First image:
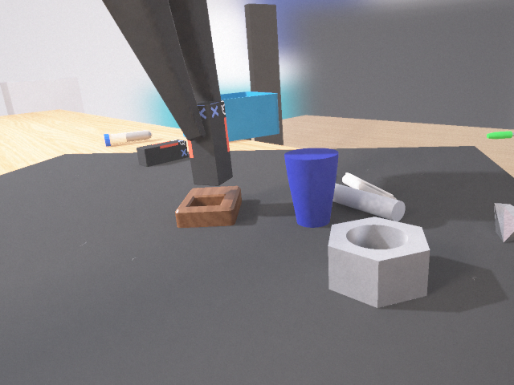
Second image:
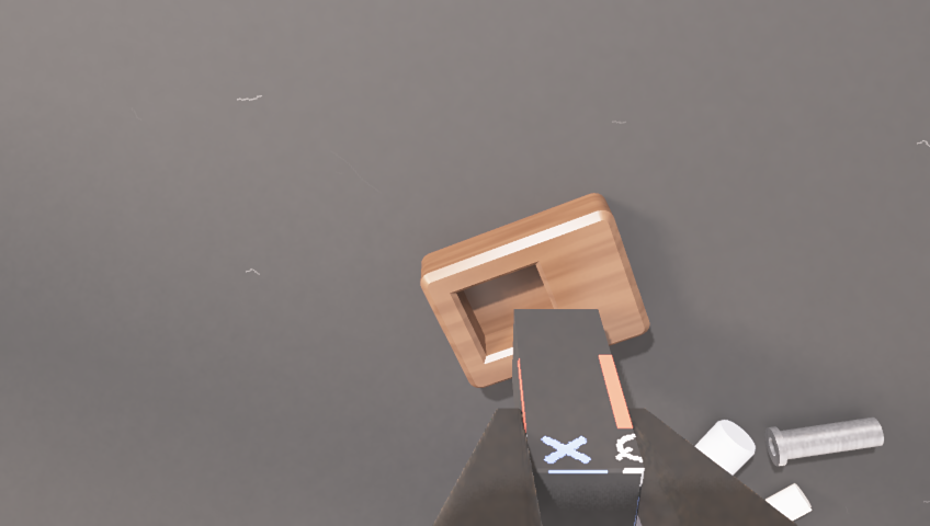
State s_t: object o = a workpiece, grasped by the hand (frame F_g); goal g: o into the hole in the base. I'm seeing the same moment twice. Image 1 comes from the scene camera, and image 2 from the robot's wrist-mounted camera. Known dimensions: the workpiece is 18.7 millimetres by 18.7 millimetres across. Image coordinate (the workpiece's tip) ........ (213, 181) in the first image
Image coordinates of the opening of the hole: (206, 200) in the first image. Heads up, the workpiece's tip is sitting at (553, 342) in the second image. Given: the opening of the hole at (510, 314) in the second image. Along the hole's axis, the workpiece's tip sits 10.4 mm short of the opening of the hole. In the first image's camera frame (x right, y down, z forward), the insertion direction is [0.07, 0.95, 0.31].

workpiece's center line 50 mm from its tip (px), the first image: (203, 104)
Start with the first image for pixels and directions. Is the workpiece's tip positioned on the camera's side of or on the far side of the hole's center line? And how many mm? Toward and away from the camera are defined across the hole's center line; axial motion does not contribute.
far side, 6.9 mm
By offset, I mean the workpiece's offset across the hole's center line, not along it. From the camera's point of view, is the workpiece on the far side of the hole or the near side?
The far side
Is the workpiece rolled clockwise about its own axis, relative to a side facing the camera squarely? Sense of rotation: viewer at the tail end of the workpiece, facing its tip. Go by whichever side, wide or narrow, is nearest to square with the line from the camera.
yes
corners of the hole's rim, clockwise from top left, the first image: (194, 196), (224, 194), (219, 204), (187, 206)
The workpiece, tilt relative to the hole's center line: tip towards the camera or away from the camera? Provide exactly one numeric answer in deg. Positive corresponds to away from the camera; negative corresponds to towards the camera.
+1
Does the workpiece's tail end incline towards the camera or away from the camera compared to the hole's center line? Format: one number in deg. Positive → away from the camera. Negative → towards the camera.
-1
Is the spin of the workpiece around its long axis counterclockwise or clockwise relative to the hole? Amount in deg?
clockwise, 22°
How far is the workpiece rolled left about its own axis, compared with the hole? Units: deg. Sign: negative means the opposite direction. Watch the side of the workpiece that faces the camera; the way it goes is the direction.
+22
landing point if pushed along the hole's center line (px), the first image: (215, 195)
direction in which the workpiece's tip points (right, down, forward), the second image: [0.01, -0.48, 0.88]
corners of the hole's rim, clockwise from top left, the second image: (456, 295), (536, 266), (563, 332), (486, 359)
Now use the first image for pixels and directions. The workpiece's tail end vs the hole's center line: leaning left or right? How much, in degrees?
left, 1°
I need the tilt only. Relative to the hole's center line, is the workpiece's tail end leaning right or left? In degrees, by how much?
left, 1°
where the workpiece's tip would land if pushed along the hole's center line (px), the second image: (548, 318)
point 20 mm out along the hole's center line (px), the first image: (203, 170)
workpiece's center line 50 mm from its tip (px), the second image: (583, 509)
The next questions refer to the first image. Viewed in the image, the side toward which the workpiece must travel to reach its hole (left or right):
Left
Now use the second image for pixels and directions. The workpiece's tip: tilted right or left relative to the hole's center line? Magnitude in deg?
right, 1°
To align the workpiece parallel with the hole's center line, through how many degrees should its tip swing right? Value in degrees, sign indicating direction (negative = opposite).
-1
